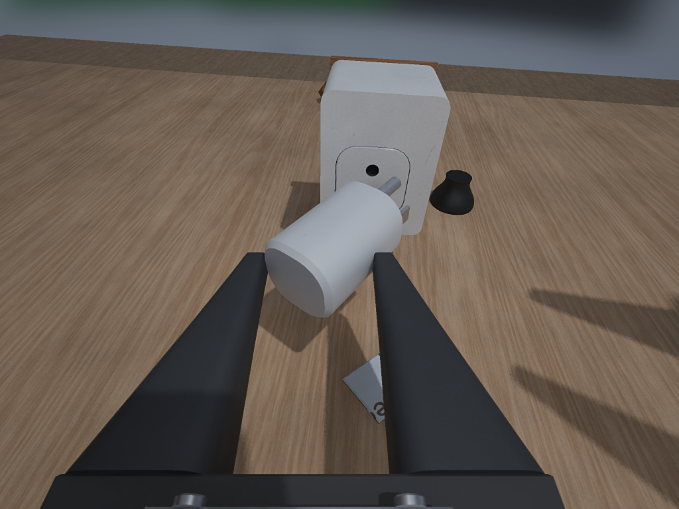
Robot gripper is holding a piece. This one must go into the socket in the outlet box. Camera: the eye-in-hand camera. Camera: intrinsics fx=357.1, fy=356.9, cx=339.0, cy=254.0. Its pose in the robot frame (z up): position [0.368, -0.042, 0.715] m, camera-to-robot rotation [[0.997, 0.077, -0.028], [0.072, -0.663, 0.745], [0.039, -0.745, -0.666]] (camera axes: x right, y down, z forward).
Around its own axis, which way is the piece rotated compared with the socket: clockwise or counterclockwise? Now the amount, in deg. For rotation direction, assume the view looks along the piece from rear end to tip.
counterclockwise, 1.9°
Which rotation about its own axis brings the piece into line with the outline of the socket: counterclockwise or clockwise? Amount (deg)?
clockwise, 1.9°
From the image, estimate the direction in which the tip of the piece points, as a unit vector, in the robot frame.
[0.56, 0.82, 0.08]
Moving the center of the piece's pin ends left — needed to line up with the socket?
yes
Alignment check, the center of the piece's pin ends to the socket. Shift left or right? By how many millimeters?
left, 9 mm
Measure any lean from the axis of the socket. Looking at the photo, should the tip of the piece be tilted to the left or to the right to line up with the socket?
To the left.
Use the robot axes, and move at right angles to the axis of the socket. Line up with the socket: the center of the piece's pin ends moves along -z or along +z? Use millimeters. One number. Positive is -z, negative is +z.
+1
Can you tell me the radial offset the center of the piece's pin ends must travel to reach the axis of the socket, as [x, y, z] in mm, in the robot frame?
[-9.2, 0.0, -1.0]
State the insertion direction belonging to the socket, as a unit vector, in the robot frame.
[0.00, 1.00, 0.00]
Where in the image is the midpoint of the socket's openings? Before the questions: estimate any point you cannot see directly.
[370, 183]
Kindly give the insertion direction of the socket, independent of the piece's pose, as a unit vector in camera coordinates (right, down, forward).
[0.07, -0.66, 0.75]
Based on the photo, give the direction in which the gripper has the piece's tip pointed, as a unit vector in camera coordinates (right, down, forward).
[0.62, -0.56, 0.55]
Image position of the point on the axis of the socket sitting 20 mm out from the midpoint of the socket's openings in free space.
[370, 212]
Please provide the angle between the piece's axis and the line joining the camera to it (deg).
44.0°
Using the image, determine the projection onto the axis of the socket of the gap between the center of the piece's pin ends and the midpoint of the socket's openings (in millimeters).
9 mm
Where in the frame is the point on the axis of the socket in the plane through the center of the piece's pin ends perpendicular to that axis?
[370, 195]
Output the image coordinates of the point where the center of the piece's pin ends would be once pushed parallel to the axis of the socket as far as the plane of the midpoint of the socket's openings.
[394, 183]
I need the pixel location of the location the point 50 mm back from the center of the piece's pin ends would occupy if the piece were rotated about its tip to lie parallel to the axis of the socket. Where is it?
[403, 291]
